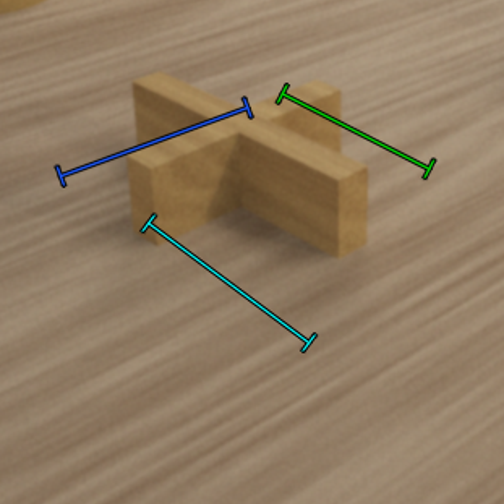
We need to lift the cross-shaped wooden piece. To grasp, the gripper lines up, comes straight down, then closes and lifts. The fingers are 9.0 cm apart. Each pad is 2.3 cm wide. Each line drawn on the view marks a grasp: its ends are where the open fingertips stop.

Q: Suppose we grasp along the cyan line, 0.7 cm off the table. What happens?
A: A finger hits the cross-shaped wooden piece on the way in.
